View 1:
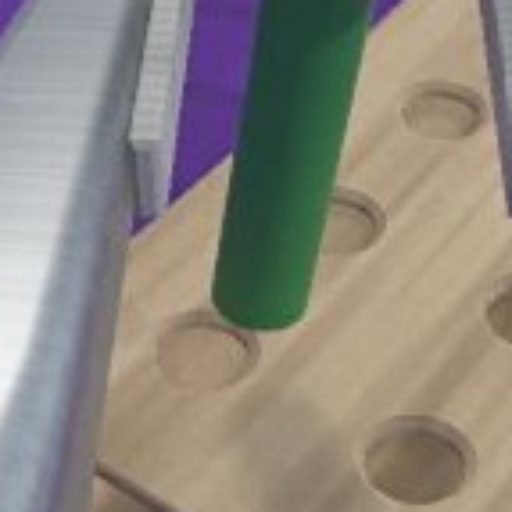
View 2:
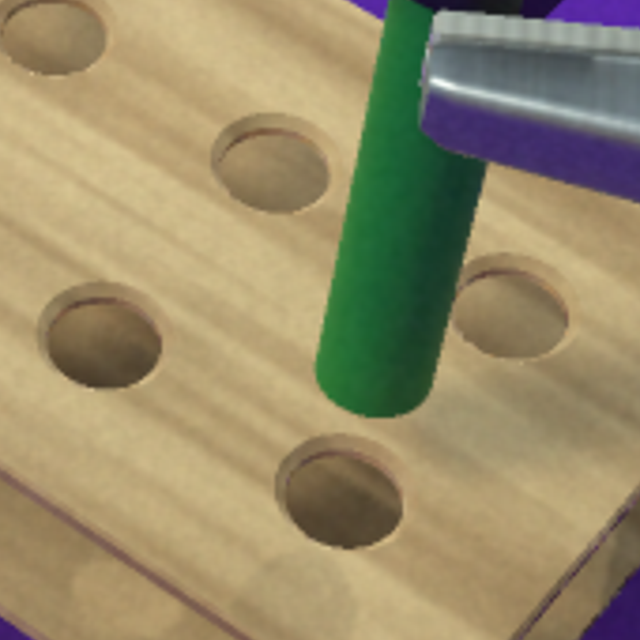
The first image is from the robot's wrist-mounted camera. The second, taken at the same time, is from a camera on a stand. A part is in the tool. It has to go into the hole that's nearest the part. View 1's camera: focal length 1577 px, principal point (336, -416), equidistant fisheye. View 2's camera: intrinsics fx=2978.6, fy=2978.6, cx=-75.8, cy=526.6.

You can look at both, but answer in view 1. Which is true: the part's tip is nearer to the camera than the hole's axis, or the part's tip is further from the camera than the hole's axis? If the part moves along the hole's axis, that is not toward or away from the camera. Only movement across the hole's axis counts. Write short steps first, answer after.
View 1: bottom at (257, 303), hole at (202, 350)
View 2: bottom at (371, 382), hole at (345, 492)
Let g be the gap along the axis, d the offset away from view 1's camera, and s the offset to the right in view 1
s ≈ 4.9 mm
In view 1 it looks 4.5 mm out along the axis: 0.67 g + 0.74 d - 0.02 s = 4.5
In view 2 it looks 0.0 mm across the axis (right is positive): -0.99 d - 0.16 s = 0.0
Solving: g = 7.7 mm, d = -0.8 mm
Final answer: nearer
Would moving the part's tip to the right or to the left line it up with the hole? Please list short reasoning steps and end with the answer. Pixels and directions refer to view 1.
Bottom at (257, 303), hole at (202, 350)
Gap along the axis ≈ 7.8 mm
Pushed straight in, it lands at (254, 358)
Its miss has a component of 52.2 px to the right
Scale that way ≈ 10.63 px/mm
Offset = 52.2 / 10.63 = 4.9 mm
Final answer: left
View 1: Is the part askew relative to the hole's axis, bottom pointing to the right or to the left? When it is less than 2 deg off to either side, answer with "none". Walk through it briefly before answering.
Bottom at (257, 303)
30 mm back along its center line: (306, 53)
If it were straight, that would be at (273, 48)
The difference has a component of 32.8 px to the right
At about 12.45 px/mm, that's 32.8 / 12.45 = 2.6 mm
Its upper end leans asin(2.6 / 30) = 5° that way, so its bottom points to the left
Final answer: left
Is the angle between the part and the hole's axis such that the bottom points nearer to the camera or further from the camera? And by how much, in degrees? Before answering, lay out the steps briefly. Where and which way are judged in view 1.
If it were straight, the part would be seen about 44° from end-on
It's seen about 44° from end-on
Its upper end leans 44 - 44 = 0°
Final answer: 0 deg
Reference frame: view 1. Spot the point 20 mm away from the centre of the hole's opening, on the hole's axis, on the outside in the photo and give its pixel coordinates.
(207, 199)
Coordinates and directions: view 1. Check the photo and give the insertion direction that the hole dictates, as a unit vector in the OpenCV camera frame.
[-0.07, 0.94, 0.34]
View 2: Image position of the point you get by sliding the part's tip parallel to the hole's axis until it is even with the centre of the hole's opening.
(357, 441)
